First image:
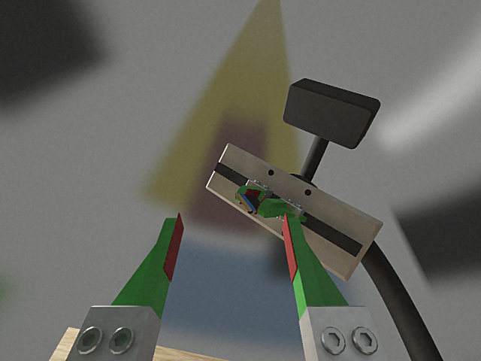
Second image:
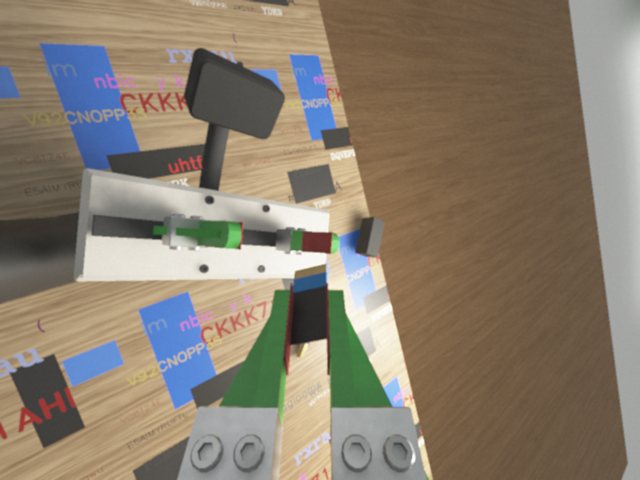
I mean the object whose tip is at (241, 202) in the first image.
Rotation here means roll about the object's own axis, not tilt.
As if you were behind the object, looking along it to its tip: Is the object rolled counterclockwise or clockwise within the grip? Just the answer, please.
Counterclockwise

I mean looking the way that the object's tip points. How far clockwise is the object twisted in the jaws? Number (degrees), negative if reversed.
-19

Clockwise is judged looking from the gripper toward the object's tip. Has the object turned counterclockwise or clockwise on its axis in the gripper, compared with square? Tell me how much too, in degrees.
19° counterclockwise

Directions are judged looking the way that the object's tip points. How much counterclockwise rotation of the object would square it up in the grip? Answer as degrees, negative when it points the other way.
-19

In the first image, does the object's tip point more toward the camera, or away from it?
Toward
